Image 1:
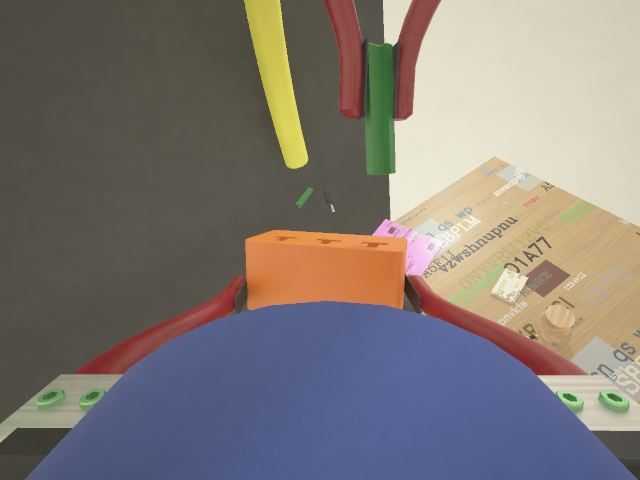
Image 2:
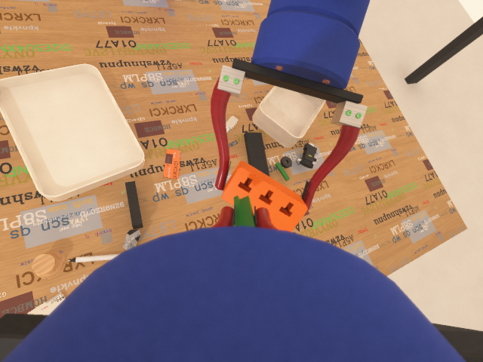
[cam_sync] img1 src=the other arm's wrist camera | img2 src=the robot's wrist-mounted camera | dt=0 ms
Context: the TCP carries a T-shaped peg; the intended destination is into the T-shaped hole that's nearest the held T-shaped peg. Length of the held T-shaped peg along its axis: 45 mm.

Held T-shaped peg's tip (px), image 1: x=378, y=174
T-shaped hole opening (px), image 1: x=373, y=244
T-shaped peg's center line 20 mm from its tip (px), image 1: x=376, y=119
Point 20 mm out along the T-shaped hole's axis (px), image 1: x=375, y=191
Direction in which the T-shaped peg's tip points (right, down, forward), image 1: [0.07, 0.98, 0.17]
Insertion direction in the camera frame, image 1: [-0.01, 0.98, 0.20]
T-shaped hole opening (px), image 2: x=246, y=184
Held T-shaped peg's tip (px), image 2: x=242, y=199
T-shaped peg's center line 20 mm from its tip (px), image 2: x=244, y=212
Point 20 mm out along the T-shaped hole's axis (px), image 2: x=246, y=191
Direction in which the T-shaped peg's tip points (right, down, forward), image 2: [-0.05, -0.30, 0.95]
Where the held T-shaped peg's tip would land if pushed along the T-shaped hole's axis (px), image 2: x=243, y=188
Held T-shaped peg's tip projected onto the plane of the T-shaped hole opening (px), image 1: x=375, y=242
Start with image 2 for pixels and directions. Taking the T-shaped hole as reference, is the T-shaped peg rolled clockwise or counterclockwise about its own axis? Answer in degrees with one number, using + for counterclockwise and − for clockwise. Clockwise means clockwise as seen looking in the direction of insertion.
-34
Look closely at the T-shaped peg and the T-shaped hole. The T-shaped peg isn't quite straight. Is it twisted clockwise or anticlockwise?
clockwise
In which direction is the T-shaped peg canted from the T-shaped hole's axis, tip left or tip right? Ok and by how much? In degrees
Left, 4 degrees
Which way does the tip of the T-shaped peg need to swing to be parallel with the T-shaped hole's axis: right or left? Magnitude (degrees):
Right, 4 degrees
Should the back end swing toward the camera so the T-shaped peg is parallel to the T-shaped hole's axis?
Yes
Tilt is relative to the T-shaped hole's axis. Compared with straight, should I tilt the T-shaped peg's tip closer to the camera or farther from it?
Farther from the camera.
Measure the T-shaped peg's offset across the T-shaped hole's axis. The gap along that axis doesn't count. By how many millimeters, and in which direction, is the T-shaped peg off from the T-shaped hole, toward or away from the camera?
3.9 mm away from the camera
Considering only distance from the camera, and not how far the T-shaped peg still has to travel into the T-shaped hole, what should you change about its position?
Move it closer to the camera
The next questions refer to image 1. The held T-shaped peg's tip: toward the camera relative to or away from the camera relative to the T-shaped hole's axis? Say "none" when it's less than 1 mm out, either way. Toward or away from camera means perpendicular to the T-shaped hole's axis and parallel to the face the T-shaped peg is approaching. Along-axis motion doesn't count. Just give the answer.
Away
